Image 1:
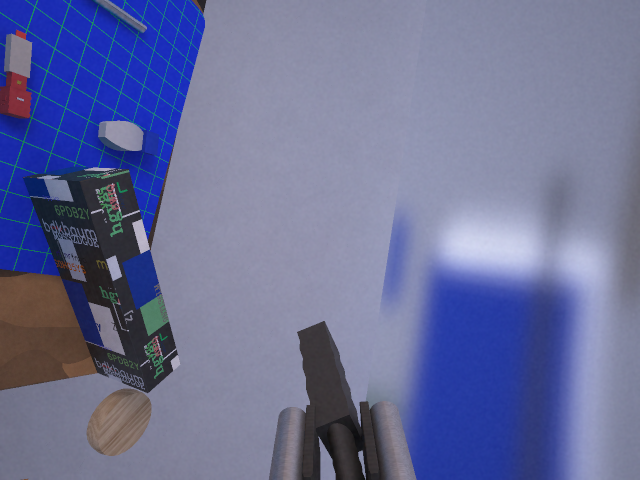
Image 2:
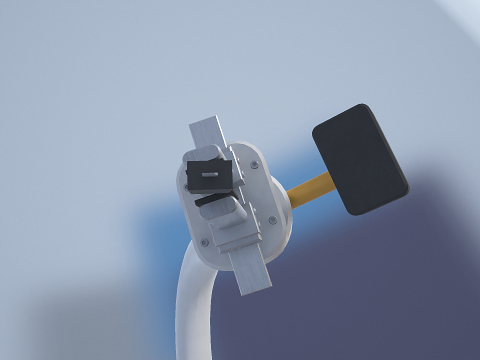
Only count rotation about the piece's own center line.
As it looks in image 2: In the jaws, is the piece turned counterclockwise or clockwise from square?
clockwise
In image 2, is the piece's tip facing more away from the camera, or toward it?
toward
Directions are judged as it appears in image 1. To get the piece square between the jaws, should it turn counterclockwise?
no
